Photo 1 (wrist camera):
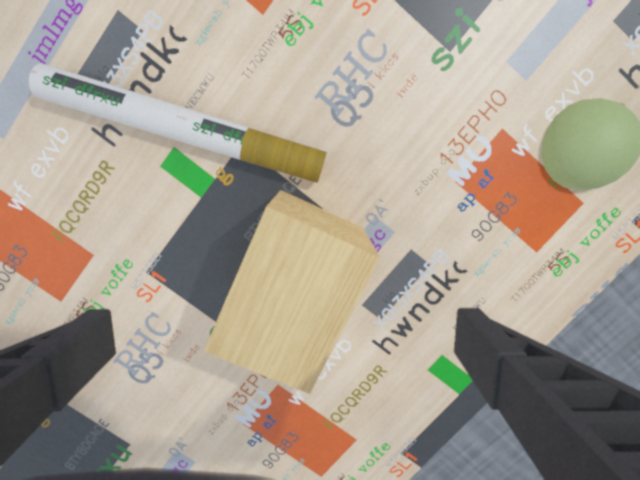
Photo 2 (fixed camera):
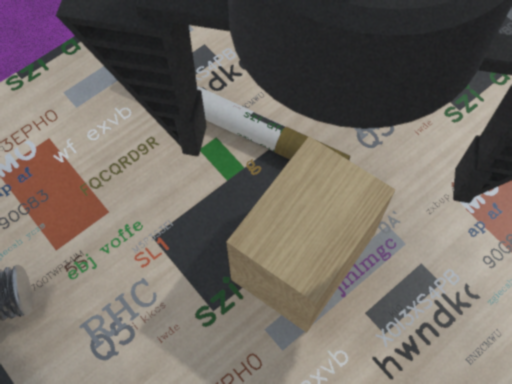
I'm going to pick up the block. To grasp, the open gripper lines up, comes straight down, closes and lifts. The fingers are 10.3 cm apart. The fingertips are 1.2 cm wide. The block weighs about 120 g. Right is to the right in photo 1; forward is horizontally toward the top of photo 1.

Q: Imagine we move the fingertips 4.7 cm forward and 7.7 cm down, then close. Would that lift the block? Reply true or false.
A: false

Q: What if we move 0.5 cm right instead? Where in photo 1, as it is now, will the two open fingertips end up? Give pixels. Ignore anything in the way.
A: [129, 332] and [470, 331]
